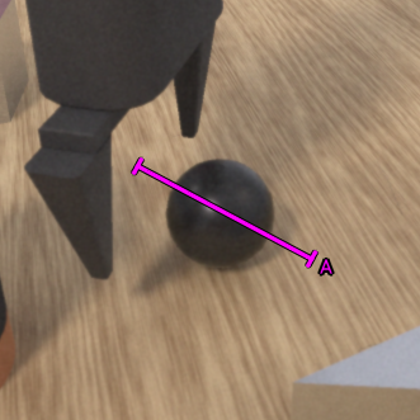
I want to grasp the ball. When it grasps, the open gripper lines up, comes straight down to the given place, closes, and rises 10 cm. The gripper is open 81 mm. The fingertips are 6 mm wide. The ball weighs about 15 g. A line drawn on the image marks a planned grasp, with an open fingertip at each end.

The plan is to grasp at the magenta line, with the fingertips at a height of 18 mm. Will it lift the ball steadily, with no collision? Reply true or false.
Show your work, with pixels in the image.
Open fingertips: (137, 166) and (311, 258)
Way in: clear.
The fingers overlap it by 19 mm from their tips.
Width at the pads: 36 mm
Once gripped, the pads press on it head-on.
Weight: about 15 g
Center of mass: (220, 213), 2 mm horizontally from the middle of where it's gripped
The pads can hold that.
Answer: true
